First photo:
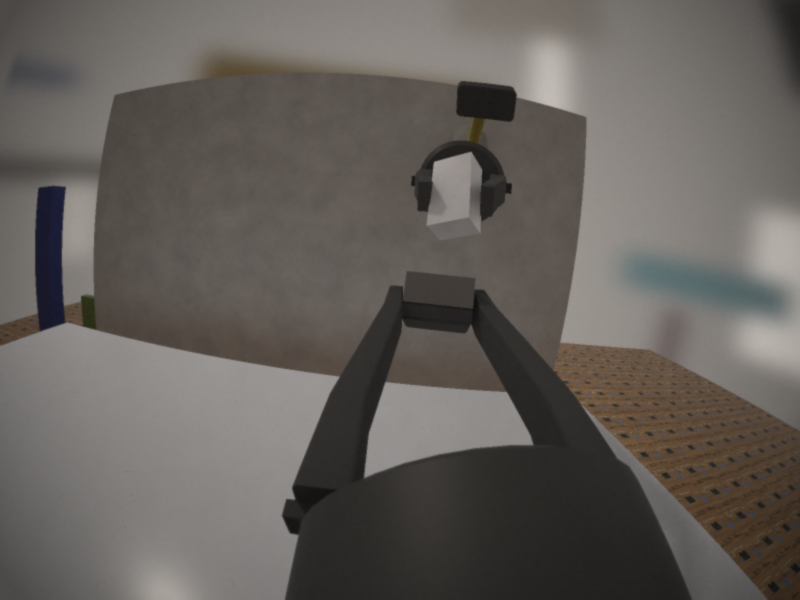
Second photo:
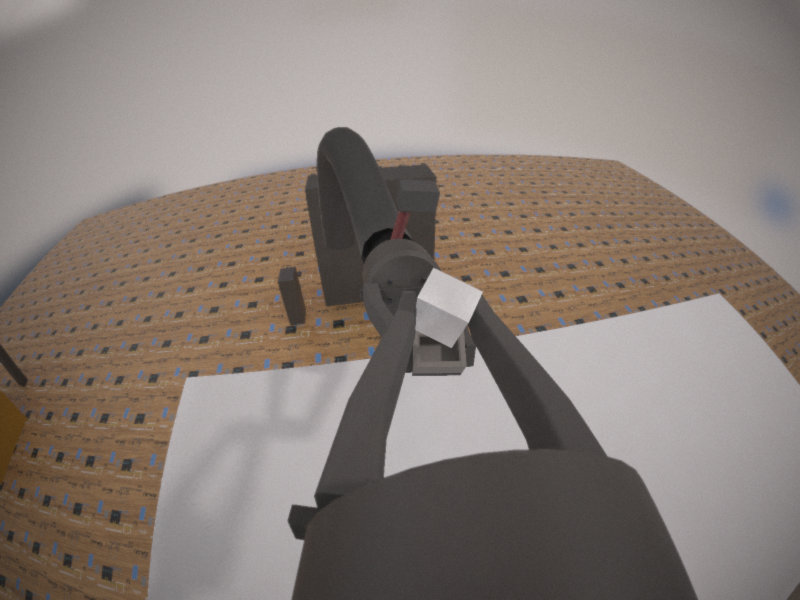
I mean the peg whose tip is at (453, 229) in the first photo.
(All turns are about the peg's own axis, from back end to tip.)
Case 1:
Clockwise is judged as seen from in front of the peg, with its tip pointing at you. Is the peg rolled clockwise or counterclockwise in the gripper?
counterclockwise
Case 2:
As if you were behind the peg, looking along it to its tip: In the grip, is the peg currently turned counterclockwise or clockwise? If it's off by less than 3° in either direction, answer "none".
clockwise
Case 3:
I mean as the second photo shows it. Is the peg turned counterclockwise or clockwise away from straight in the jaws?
clockwise
